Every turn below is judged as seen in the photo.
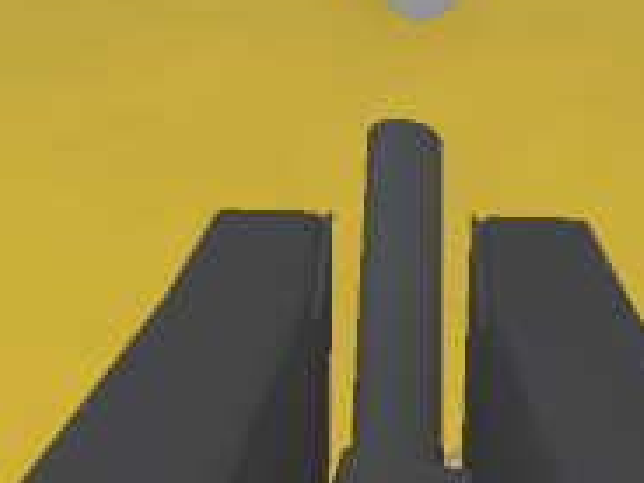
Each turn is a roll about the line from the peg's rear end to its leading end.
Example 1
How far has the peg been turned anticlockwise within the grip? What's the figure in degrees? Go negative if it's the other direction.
-12
